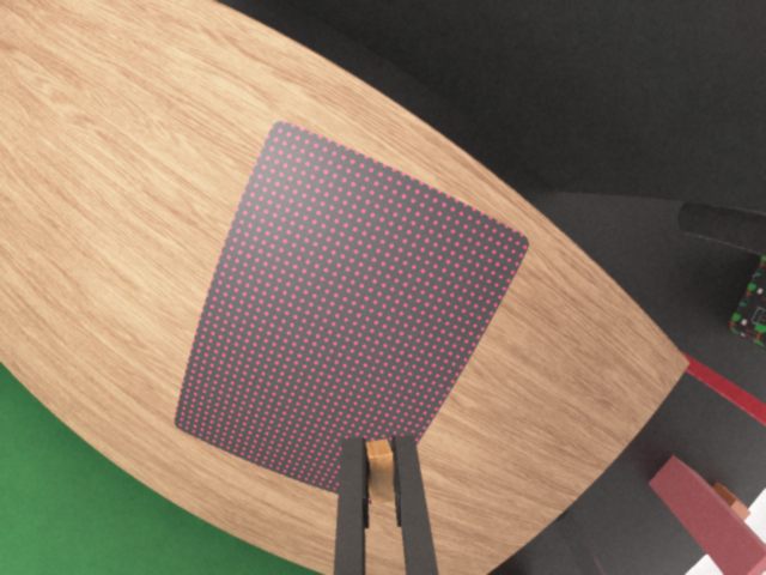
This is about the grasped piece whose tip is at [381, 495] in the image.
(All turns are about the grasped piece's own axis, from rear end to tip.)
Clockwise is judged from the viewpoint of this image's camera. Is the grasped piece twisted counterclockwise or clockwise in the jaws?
counterclockwise
